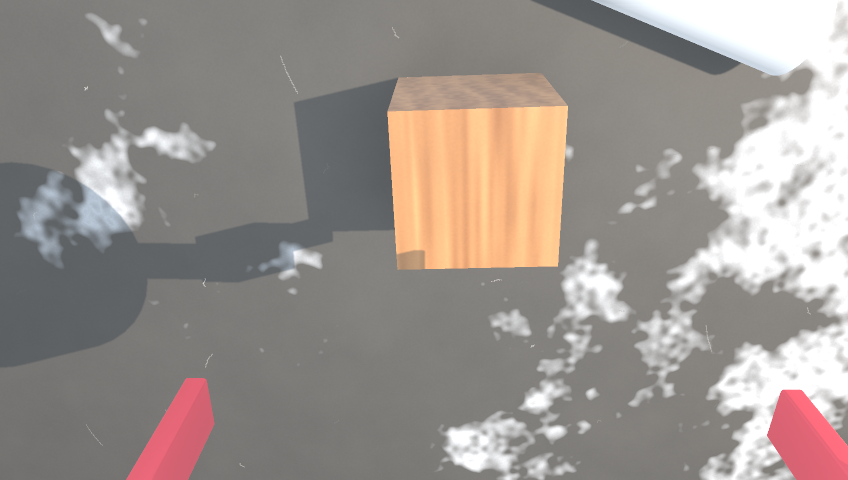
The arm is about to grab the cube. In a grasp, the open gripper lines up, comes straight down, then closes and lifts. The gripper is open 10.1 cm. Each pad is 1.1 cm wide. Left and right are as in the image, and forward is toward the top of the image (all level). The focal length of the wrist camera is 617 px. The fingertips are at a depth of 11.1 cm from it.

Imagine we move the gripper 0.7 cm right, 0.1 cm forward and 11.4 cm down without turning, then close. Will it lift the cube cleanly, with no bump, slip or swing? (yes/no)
yes

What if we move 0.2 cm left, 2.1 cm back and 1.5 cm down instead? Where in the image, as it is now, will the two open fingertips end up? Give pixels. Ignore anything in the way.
(238, 432) and (705, 441)
